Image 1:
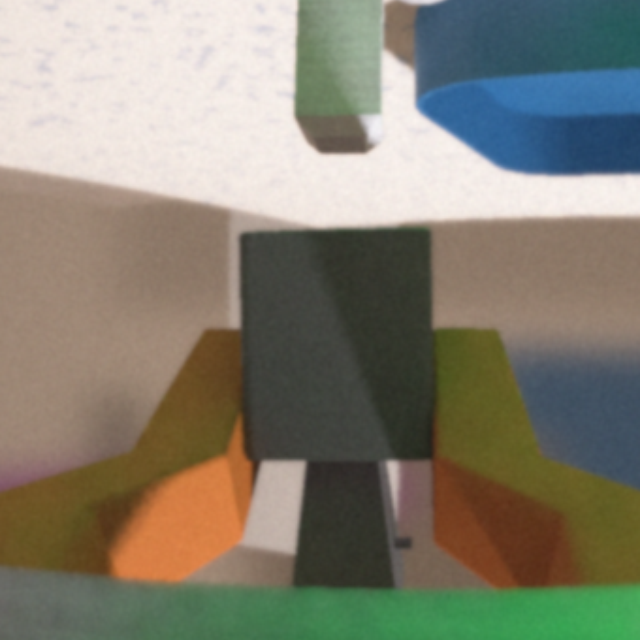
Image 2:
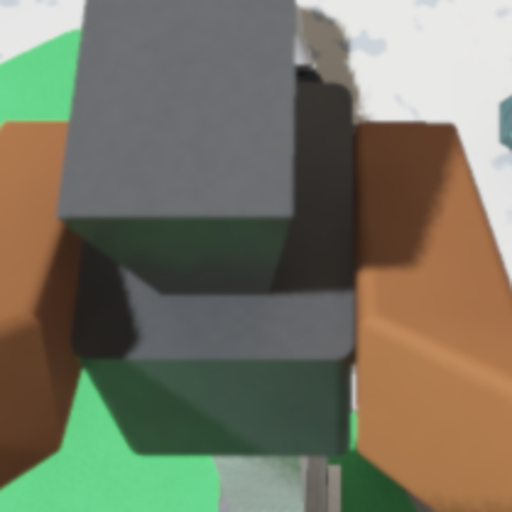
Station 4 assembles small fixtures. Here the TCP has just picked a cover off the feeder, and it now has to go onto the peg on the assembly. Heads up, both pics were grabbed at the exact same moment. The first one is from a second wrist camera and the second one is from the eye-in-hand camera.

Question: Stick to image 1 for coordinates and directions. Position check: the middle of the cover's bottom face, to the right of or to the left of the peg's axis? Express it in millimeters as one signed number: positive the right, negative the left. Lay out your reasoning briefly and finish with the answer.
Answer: Leading end at (343, 237), peg at (340, 145)
Gap along the axis ≈ 11.2 mm
Pushed straight on, it lands at (344, 145)
Its miss has a component of 3.1 px to the right
Scale that way ≈ 8.42 px/mm
Offset = 3.1 / 8.42 = 0.4 mm
=> 0.4
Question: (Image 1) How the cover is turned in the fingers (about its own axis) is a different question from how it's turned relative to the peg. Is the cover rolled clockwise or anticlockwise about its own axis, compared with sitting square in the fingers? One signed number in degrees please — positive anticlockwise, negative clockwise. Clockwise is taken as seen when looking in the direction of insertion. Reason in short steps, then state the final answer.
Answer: Across its leading end, its midline runs from (258, 240) to (429, 235)
Square in the fingers, that would run from (258, 240) to (429, 235)
So it's rolled about 0°
=> 0
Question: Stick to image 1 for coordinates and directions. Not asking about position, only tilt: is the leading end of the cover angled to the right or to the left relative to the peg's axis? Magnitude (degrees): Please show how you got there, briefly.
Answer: Leading end at (343, 237)
30 mm back along its center line: (348, 487)
If it were straight, that would be at (343, 489)
The difference has a component of 4.5 px to the right
At about 8.27 px/mm, that's 4.5 / 8.27 = 0.5 mm
Its tail end leans asin(0.5 / 30) = 1° that way, so its leading end points to the left
=> left, 1 degree
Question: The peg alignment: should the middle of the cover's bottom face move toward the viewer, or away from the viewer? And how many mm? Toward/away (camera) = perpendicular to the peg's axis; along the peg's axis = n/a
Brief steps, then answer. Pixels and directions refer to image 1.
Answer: Image 1: leading end at (343, 237), peg at (340, 145)
Image 2: leading end at (243, 335), peg at (254, 370)
Let g be the gap along the axis, d the offset away from image 1's camera, and s the offset to the right in image 1
s ≈ 0.4 mm
In image 1 it looks 10.8 mm out along the axis: 0.97 g + 0.24 d = 10.8
In image 2 it looks 3.4 mm out along the axis: 0.33 g + 0.91 d + 0.27 s = 3.4
Solving: g = 11.2 mm, d = -0.5 mm
=> away, 0.5 mm
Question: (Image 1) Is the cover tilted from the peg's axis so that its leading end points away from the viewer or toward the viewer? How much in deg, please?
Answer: toward, 2 degrees
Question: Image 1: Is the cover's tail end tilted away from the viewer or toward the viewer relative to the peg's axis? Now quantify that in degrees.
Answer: away, 2 degrees
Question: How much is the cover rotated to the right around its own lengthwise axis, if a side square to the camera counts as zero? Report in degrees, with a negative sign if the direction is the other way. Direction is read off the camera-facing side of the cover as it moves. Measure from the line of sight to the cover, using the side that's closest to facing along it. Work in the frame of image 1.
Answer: -5
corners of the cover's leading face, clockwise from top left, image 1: (235, 231), (432, 226), (427, 243), (276, 246)
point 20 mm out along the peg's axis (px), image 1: (339, 312)
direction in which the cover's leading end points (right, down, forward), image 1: [-0.01, -0.99, -0.13]
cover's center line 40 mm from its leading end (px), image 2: (194, 89)
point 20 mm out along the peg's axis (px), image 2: (241, 295)
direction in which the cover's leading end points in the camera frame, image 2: [0.03, 0.47, 0.88]
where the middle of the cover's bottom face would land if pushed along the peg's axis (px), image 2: (250, 373)
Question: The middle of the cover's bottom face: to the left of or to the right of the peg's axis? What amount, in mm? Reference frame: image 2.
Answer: left, 0.5 mm
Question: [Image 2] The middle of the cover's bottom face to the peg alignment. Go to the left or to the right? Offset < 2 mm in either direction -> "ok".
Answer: ok
